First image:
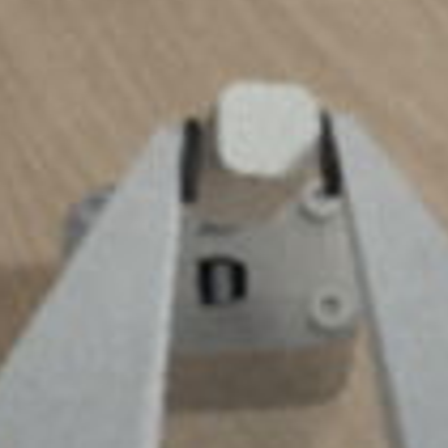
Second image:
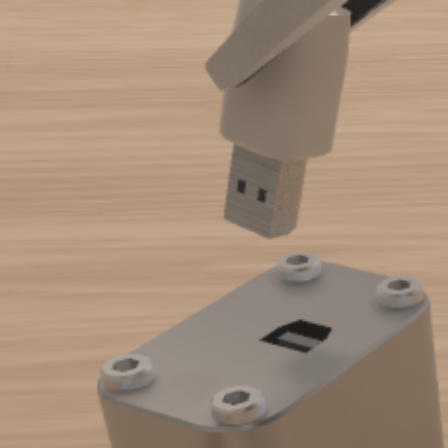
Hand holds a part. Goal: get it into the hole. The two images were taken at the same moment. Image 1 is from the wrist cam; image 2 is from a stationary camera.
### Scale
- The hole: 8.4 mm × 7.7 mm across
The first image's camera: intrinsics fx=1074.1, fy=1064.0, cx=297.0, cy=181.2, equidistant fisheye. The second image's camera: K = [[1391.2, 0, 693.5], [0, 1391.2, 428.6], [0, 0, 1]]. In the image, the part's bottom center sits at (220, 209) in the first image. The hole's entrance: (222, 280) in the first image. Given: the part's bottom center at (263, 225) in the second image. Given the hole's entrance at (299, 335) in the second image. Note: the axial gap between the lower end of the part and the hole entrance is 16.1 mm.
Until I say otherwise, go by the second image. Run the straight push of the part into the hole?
Not yet. Tilt the part's top 16° left and 3° towards the camera, pivoting on its bottom. Shift the part 3 mm right and 3 mm towards the camera. Then push it straight in.
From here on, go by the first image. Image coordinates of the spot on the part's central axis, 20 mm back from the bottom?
(249, 162)
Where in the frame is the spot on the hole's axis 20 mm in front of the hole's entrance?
(214, 223)
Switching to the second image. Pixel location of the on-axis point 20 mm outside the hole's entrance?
(279, 207)
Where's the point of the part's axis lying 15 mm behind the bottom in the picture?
(278, 122)
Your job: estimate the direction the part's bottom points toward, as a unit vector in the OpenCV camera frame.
[-0.27, 0.88, 0.40]
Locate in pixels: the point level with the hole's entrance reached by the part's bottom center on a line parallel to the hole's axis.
(280, 326)
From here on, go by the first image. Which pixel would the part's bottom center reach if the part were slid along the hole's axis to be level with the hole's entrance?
(226, 256)
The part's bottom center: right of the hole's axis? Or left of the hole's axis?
right
